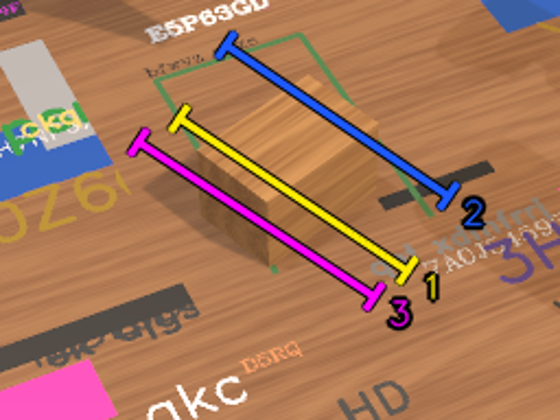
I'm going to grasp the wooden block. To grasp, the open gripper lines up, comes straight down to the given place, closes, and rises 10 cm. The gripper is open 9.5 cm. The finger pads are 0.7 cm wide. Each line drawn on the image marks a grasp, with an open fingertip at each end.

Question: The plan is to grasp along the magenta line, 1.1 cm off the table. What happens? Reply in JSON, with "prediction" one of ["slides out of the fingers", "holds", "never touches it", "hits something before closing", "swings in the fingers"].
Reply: {"prediction": "holds"}
